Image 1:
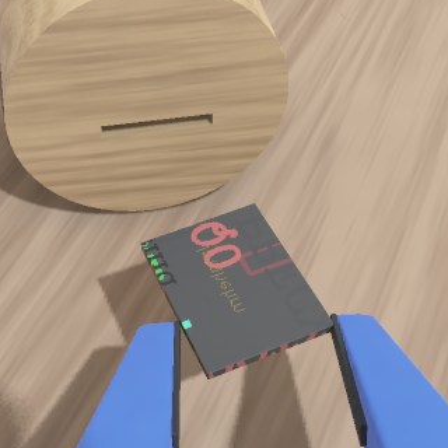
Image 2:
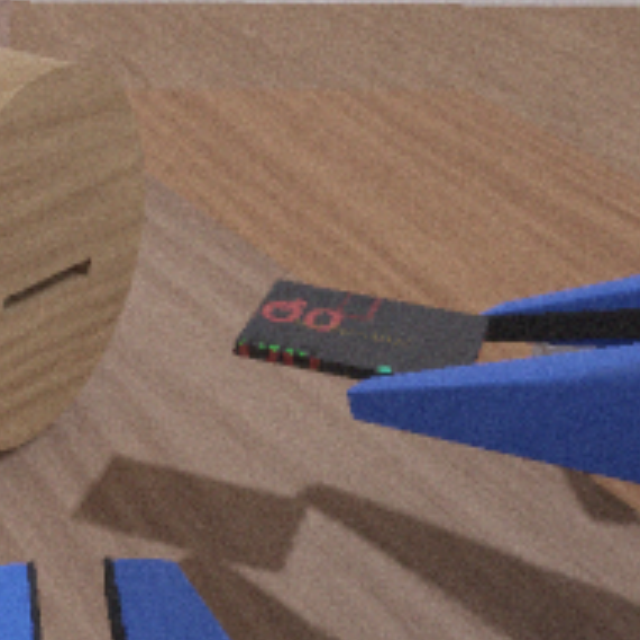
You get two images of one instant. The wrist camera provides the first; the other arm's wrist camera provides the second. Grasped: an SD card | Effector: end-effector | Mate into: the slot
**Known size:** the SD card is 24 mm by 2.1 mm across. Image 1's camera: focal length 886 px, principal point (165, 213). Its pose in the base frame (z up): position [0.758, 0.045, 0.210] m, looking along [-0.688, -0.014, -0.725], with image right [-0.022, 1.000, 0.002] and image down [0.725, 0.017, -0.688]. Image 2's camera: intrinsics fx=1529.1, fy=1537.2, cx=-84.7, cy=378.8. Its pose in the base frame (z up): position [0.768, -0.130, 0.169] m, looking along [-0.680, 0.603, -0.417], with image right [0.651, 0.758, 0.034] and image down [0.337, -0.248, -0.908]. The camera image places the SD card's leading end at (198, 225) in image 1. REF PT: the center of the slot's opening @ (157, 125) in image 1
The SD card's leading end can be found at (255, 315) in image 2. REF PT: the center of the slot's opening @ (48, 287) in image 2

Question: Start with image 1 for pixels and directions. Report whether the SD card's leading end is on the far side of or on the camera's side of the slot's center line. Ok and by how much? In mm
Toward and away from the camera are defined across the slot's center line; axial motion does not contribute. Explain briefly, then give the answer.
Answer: Image 1: leading end at (198, 225), slot at (157, 125)
Image 2: leading end at (255, 315), slot at (48, 287)
Let g be the gap along the axis, d the offset away from image 1's camera, and s the offset to the right in image 1
s ≈ 2.9 mm
In image 1 it looks 20.7 mm out along the axis: 0.67 g + 0.75 d - 0.01 s = 20.7
In image 2 it looks -4.9 mm across the axis (down is positive): 0.81 d - 0.58 s = -4.9
Solving: g = 35.4 mm, d = -4.0 mm
=> 4.0 mm to the camera's side
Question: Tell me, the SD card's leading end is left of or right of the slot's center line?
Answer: Right
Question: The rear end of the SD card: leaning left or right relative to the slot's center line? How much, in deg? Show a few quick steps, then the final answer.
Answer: Leading end at (198, 225)
30 mm back along its center line: (267, 343)
If it were straight, that would be at (233, 352)
The difference has a component of 35.2 px right
At about 5.82 px/mm, that's 35.2 / 5.82 = 6.0 mm
Its rear end leans asin(6.0 / 30) = 12° that way, so its leading end points left
=> 12 degrees right
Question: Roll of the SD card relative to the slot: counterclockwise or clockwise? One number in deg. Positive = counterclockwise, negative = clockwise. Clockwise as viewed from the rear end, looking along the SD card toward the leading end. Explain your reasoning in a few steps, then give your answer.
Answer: Across its leading end, its midline runs from (140, 245) to (254, 206)
Matched to the slot, that would run from (140, 242) to (254, 209)
So it's rolled about 4° counterclockwise
=> 4
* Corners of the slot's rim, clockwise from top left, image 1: (101, 126), (212, 113), (212, 125), (101, 138)
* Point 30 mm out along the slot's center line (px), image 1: (182, 222)
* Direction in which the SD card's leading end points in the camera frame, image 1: [-0.37, -0.67, 0.65]
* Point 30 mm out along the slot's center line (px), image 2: (212, 336)
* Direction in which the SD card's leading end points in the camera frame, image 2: [-0.90, -0.20, 0.39]
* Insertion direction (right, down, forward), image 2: [-0.79, -0.28, 0.55]
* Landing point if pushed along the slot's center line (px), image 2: (57, 258)
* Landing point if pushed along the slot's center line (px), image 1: (166, 109)
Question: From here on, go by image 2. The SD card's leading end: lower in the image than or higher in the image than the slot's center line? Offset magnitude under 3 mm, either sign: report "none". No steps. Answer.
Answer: Higher
